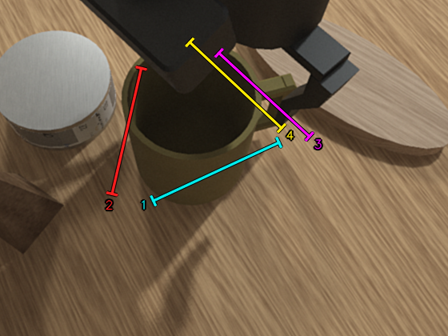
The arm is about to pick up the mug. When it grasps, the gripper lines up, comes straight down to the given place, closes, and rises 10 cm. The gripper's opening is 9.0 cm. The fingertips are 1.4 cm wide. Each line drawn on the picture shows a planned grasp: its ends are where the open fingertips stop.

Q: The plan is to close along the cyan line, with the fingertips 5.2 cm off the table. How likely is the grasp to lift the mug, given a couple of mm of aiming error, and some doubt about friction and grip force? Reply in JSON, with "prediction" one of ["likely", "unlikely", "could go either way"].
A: {"prediction": "unlikely"}
